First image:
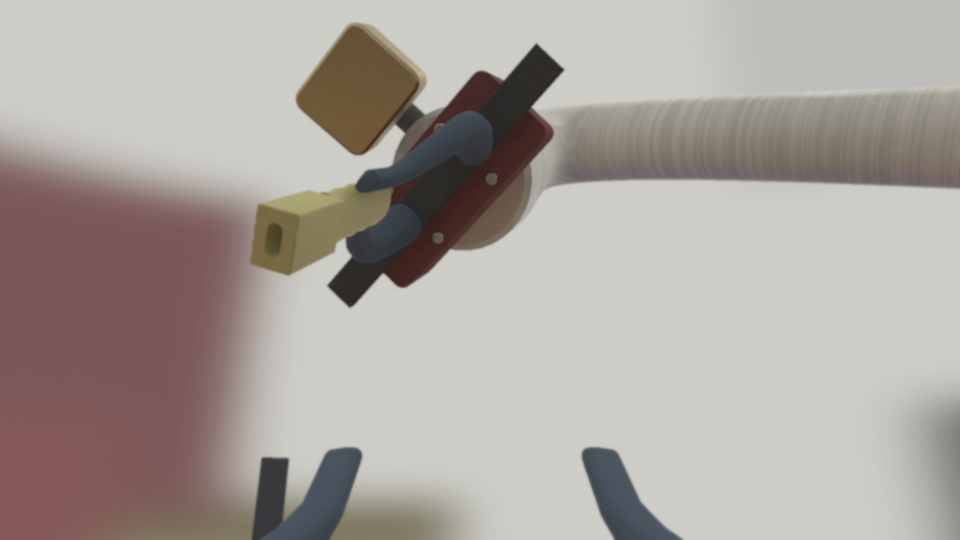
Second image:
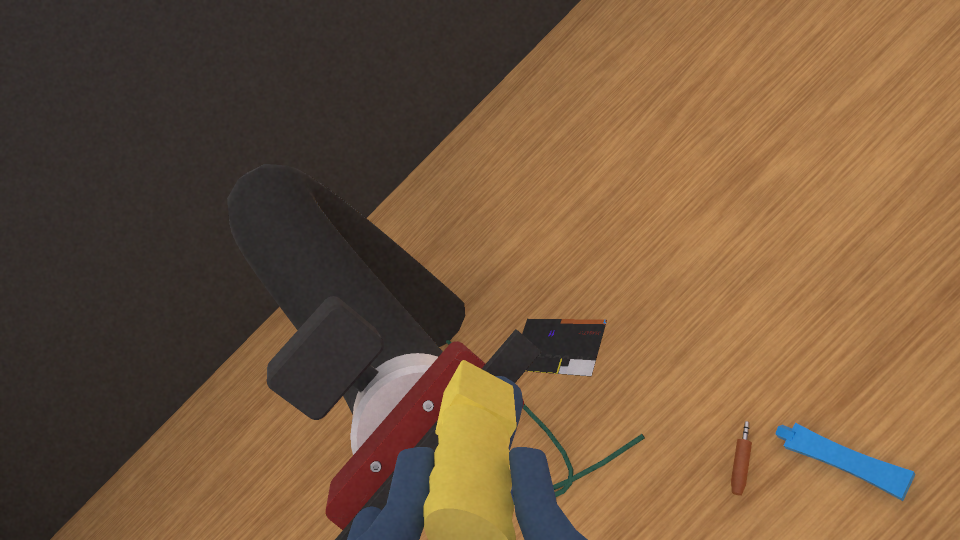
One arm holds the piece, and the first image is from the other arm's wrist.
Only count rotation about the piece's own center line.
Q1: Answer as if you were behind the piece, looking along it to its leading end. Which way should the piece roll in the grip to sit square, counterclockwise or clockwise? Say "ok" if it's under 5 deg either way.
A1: counterclockwise
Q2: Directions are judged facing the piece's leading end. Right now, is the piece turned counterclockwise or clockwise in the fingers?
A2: counterclockwise
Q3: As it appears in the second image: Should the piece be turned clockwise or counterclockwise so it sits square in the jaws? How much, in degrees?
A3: 29 deg counterclockwise
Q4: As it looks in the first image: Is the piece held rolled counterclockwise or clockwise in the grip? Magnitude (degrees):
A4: 29 deg counterclockwise
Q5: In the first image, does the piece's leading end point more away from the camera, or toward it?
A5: toward
